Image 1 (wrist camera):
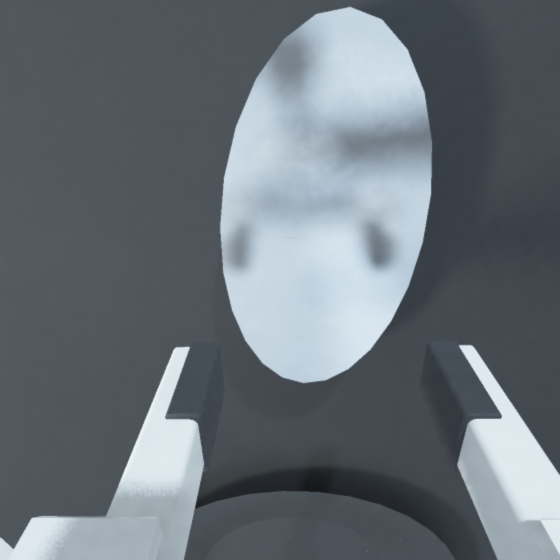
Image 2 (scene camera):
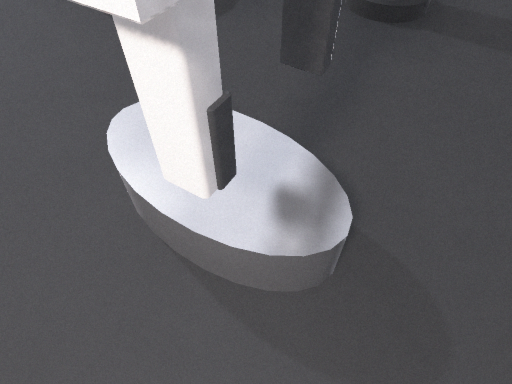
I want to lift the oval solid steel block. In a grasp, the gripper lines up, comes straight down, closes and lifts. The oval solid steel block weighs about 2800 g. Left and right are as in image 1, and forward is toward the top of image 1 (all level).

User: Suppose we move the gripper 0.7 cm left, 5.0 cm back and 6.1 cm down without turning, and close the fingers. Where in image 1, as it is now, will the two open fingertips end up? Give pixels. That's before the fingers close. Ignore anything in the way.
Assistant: (231, 368) and (358, 367)

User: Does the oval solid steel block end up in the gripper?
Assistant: No

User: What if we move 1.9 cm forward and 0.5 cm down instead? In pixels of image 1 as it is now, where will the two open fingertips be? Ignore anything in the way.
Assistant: (221, 309) and (427, 307)

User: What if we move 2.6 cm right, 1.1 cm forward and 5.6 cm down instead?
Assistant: (299, 266) and (449, 264)

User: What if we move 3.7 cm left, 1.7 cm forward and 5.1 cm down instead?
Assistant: (149, 255) and (303, 254)

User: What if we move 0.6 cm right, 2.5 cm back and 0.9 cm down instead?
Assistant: (245, 407) and (420, 406)

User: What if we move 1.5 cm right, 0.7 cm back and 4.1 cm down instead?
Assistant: (273, 318) and (427, 317)

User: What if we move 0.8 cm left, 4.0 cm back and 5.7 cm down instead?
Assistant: (227, 358) and (359, 357)

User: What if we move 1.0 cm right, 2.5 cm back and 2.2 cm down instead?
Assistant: (260, 381) and (422, 380)

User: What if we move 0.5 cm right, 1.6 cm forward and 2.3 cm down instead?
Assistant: (242, 291) and (424, 289)
